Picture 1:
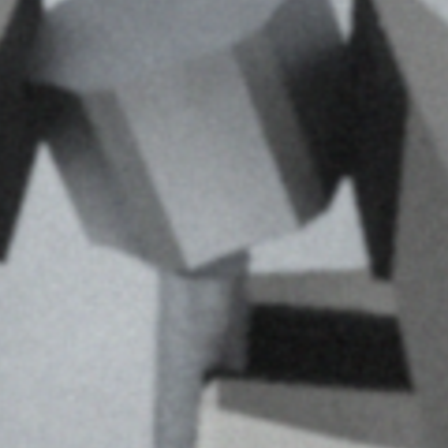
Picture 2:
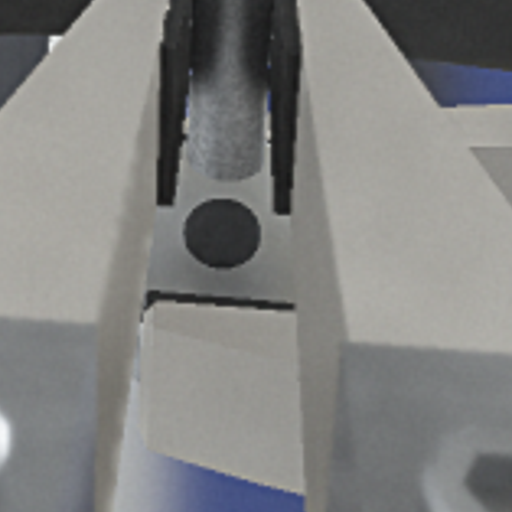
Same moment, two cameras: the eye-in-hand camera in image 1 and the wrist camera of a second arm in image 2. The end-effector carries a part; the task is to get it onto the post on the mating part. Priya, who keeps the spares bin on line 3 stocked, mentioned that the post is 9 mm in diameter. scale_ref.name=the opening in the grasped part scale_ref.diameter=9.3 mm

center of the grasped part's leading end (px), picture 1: [225, 170]
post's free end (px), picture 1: [204, 253]
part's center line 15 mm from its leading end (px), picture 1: [170, 30]
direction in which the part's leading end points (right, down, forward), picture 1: [0.35, 0.89, 0.30]
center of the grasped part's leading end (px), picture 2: [222, 232]
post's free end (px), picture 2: [225, 158]
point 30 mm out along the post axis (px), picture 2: [216, 360]
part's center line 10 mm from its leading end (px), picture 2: [221, 276]
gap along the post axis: 9.1 mm
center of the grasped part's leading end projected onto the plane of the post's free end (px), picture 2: [225, 166]
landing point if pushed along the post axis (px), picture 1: [222, 254]
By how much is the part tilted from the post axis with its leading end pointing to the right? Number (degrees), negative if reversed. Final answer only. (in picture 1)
21.1
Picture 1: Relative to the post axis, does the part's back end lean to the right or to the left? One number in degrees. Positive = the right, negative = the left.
-21.1
